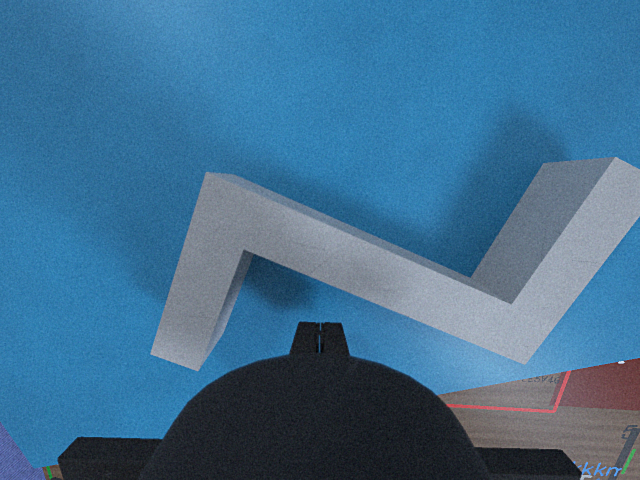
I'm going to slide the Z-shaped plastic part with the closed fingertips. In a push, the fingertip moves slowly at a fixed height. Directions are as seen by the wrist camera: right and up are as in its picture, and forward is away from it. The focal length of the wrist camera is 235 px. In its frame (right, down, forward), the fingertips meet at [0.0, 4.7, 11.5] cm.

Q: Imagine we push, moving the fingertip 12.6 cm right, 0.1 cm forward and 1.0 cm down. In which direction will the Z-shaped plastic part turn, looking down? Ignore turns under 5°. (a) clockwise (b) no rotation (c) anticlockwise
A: b

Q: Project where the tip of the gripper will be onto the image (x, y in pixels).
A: [575, 355]

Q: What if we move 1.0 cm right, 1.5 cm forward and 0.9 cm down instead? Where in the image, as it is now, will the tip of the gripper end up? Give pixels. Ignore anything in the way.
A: [337, 339]

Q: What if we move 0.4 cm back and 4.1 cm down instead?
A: [319, 426]

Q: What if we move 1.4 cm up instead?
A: [319, 307]

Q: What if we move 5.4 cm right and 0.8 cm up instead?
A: [429, 319]
